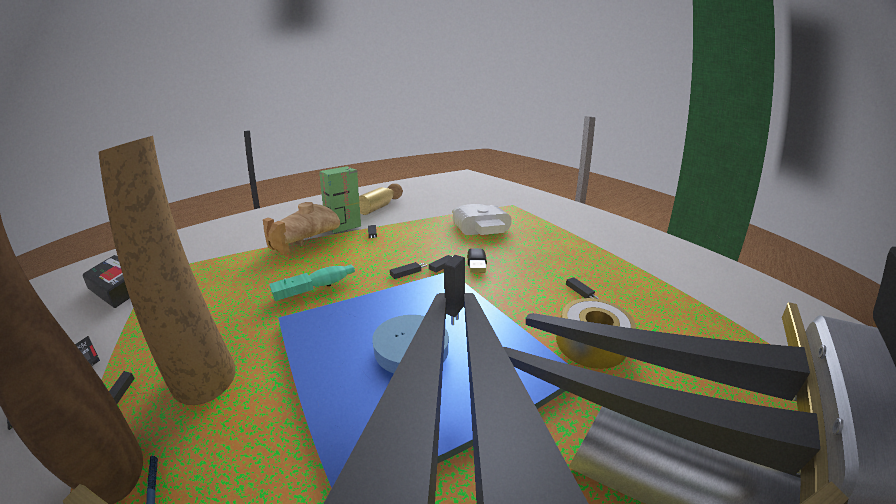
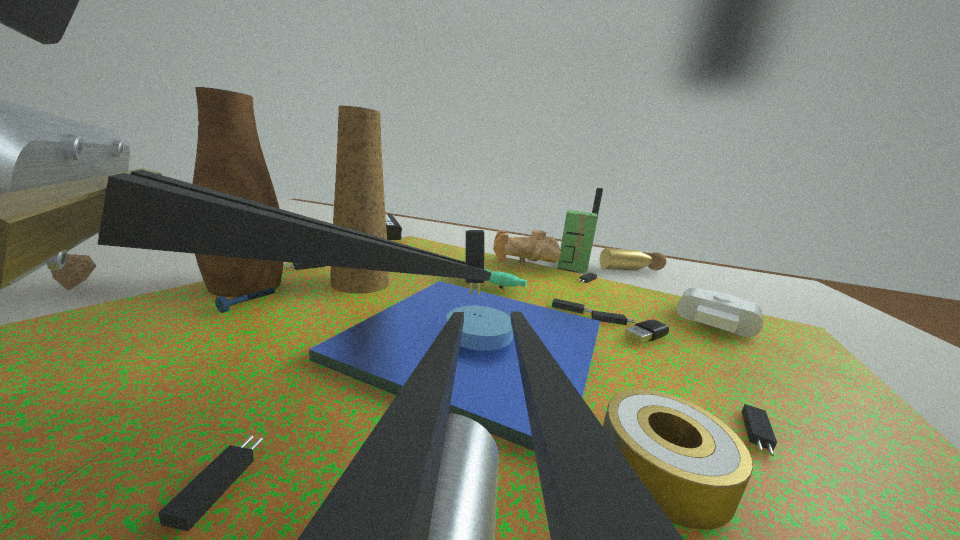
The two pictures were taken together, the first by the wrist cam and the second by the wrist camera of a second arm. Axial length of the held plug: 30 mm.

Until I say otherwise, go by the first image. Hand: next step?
Tilt the held plug's top 2° right and 5° to the far side, pivoting on its tip. Twist it 29° clockwise, as seen from its top. Move the held plug 25.3 mm left and 25.1 mm to the far side. Then slide it straight in.

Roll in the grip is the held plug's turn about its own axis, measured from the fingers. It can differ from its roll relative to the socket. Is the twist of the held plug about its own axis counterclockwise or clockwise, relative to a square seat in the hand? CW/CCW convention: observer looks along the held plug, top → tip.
clockwise

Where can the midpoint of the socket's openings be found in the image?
(399, 334)

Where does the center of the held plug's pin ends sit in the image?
(455, 321)

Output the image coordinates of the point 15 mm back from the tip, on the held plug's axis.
(454, 292)

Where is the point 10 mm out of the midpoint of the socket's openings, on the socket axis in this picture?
(398, 319)

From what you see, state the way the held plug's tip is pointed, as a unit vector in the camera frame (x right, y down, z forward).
[0.02, 0.86, 0.51]

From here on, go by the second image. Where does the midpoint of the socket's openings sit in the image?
(477, 314)

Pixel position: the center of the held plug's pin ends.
(474, 294)

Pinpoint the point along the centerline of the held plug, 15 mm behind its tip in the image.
(474, 263)

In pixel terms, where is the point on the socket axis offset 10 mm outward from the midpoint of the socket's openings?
(478, 299)

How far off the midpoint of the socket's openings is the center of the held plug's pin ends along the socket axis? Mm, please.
26.7 mm

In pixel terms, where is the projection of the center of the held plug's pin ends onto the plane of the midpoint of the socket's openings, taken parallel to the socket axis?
(469, 345)

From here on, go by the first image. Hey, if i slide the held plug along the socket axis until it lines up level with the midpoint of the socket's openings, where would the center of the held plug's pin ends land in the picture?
(453, 367)
